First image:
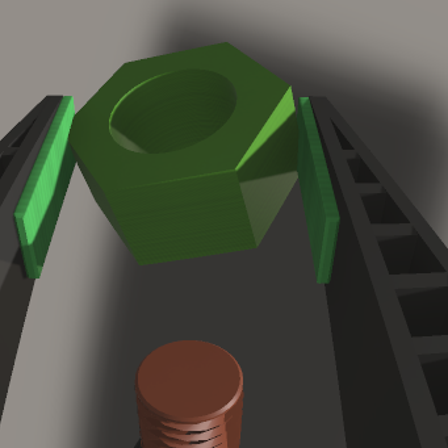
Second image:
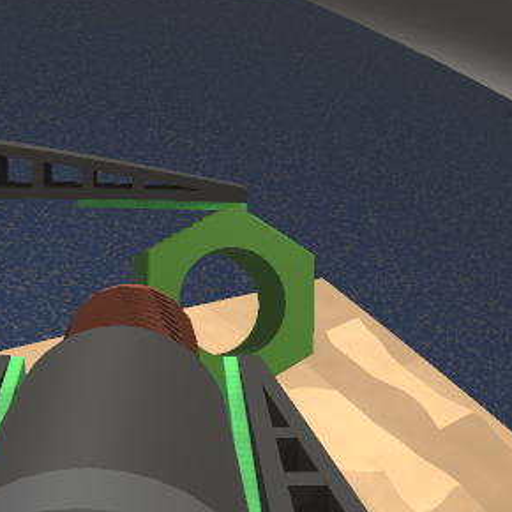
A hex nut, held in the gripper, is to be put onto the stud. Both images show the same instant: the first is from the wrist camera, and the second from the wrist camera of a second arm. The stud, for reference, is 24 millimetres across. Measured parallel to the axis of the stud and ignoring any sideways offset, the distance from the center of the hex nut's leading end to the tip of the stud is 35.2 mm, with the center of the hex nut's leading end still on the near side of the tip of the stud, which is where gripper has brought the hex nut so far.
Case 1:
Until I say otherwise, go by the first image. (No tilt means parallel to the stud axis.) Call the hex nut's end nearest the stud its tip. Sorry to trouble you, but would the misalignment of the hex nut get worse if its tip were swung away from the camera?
Yes
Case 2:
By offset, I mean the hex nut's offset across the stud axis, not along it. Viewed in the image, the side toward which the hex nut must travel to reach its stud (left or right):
Left
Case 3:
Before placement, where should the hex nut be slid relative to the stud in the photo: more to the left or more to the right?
It should be slid more to the left.
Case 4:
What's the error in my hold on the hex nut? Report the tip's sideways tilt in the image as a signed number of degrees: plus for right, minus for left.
14°
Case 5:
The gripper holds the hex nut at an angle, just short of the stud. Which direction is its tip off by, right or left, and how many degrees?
Right, 14 degrees
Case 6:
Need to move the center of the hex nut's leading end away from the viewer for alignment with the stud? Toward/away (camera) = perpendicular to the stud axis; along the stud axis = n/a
No
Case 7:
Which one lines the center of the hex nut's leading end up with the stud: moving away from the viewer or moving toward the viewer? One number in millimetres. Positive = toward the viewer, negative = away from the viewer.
21
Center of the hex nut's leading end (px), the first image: (197, 185)
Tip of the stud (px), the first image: (188, 377)
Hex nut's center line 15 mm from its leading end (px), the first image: (179, 130)
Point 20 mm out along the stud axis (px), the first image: (187, 311)
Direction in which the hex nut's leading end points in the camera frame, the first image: [0.23, 0.76, 0.61]
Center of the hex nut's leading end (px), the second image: (233, 302)
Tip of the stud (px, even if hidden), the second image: (131, 346)
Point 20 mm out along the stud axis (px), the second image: (134, 321)
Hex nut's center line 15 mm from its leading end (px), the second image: (215, 303)
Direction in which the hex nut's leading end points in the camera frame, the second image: [0.19, 0.07, -0.98]
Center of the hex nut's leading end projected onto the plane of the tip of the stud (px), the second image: (248, 341)
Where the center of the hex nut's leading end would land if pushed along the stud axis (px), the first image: (198, 308)
